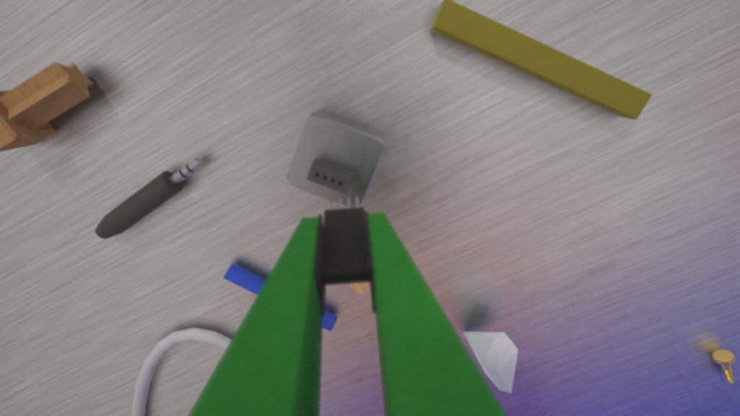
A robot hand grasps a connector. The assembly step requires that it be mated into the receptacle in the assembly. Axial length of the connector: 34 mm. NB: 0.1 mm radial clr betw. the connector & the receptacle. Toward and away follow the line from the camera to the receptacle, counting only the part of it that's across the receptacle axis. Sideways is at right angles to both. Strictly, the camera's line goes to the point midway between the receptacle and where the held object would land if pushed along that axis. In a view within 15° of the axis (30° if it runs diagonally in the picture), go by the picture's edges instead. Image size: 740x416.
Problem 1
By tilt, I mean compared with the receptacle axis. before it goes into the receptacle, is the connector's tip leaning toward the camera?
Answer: yes

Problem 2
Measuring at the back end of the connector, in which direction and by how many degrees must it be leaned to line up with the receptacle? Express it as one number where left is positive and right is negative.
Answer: +9°

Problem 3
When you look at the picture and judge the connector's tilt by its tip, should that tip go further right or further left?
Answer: The tip should go further right.

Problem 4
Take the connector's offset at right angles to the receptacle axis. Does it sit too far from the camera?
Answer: Yes.

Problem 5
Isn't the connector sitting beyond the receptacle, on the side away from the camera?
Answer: Yes

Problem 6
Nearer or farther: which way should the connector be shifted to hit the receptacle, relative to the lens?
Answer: Nearer

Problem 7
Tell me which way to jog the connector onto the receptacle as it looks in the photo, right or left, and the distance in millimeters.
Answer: Left, 6 millimeters

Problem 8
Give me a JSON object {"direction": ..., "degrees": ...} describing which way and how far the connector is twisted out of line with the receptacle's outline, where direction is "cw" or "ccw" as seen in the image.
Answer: {"direction": "ccw", "degrees": 24}

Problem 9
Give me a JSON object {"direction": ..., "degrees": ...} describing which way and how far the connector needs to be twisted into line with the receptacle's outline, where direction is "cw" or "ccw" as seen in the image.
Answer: {"direction": "cw", "degrees": 24}

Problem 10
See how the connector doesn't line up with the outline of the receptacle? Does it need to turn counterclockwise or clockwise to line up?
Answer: clockwise
